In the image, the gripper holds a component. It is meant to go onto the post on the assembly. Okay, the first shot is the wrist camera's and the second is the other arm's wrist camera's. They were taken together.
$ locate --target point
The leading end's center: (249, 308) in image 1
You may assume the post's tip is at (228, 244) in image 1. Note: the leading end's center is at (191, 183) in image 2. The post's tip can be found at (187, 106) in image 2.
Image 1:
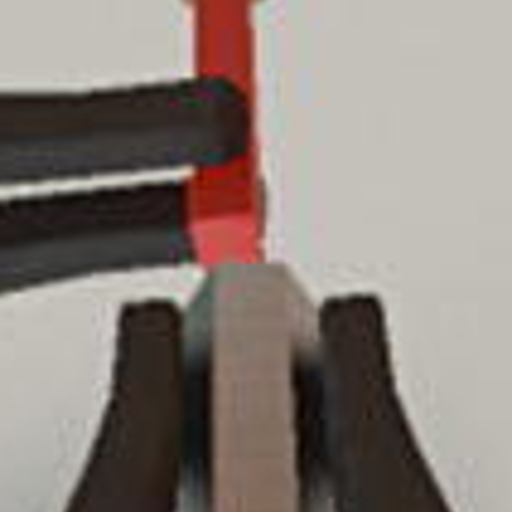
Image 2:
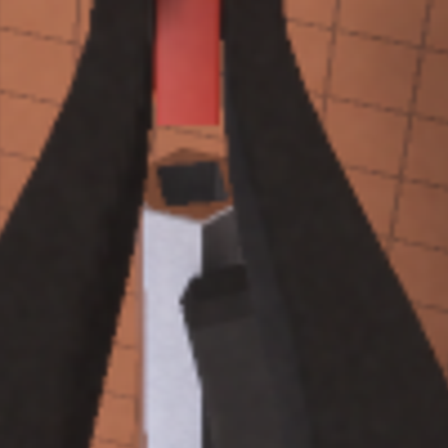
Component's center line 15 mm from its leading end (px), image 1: (253, 411)
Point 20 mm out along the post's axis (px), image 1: (231, 371)
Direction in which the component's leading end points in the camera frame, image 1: [-0.03, -0.56, 0.83]
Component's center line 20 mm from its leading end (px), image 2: (191, 324)
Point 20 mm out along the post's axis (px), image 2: (187, 257)
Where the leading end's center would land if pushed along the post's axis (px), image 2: (191, 94)
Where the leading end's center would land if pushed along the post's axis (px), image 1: (247, 237)
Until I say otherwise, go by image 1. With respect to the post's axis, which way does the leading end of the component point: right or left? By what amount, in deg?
0°
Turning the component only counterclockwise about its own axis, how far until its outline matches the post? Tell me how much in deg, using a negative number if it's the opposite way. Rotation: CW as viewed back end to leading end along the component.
+9
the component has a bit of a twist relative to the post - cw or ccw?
cw
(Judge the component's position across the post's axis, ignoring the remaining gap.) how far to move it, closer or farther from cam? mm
farther, 0.7 mm
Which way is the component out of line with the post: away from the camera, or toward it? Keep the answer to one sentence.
It is out of line toward the camera.
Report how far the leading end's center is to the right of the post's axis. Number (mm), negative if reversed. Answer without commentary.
+1.9
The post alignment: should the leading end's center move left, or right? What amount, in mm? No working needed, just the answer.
1.9 mm left
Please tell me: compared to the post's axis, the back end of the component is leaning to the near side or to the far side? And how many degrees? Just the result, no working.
0°
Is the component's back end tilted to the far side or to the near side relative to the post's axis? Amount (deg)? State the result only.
0°
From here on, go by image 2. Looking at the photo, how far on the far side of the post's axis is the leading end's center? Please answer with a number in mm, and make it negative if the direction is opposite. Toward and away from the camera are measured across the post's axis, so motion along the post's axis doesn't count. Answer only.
+2.0
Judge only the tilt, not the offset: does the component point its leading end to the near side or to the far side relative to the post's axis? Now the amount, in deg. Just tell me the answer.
0°
